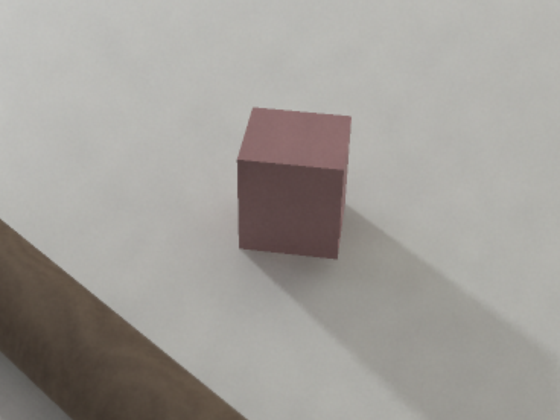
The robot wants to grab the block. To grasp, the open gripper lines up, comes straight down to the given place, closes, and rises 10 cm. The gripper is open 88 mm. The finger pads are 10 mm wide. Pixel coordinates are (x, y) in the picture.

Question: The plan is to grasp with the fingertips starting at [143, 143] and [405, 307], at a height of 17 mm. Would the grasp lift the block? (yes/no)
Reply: no
